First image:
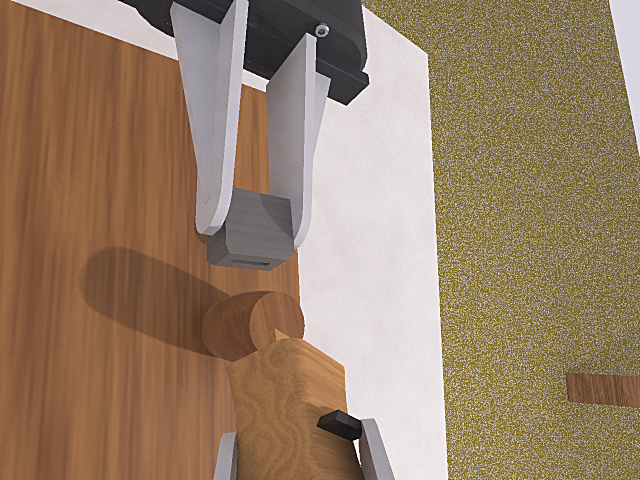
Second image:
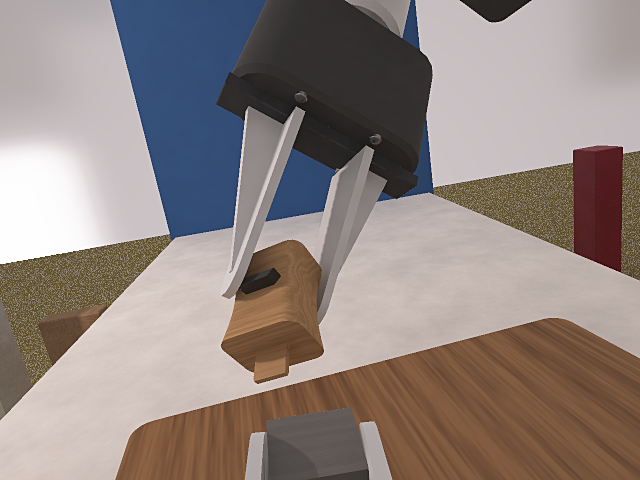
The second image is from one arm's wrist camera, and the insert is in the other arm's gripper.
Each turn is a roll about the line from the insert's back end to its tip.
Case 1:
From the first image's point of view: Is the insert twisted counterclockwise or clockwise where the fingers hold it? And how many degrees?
Counterclockwise, 32 degrees

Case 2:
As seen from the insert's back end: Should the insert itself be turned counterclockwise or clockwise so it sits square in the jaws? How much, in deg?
Clockwise, 32 degrees

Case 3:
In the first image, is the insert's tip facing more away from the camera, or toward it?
Away

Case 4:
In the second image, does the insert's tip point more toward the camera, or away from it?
Toward

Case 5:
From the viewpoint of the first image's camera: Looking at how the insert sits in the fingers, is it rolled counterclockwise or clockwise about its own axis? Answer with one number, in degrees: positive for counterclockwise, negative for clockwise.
32
